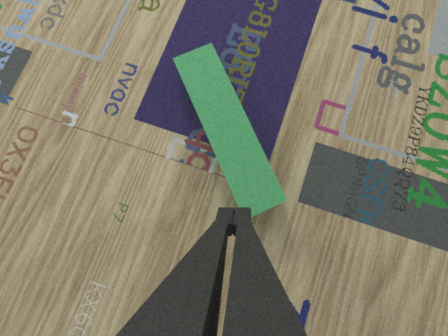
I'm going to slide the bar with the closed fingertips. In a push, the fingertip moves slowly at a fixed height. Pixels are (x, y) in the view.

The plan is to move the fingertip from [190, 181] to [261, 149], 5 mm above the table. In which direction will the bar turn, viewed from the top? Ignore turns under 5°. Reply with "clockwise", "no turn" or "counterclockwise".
counterclockwise
